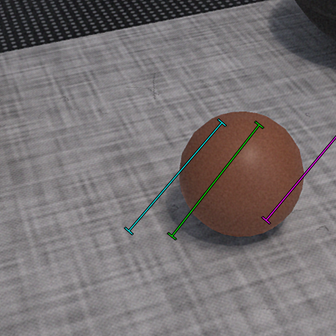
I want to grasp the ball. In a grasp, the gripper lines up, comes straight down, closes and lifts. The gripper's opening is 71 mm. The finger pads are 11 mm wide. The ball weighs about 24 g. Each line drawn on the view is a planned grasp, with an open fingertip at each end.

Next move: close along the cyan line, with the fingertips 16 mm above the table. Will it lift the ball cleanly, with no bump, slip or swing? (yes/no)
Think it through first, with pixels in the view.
Open fingertips: (128, 231) and (221, 122)
Way in: clear.
The fingers overlap it by 16 mm from their tips.
They meet a corner or a slope.
That's too steep for friction to hold.
Answer: no
